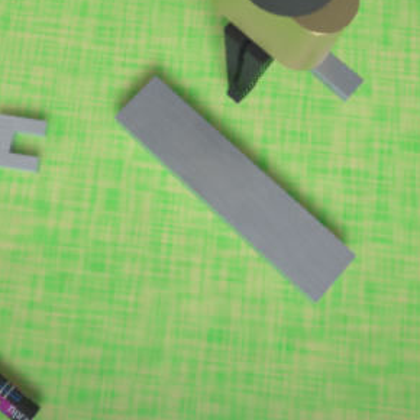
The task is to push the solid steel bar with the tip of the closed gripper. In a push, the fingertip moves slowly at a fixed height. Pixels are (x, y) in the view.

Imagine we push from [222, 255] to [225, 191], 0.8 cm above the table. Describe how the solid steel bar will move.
It slides along with almost no turn.
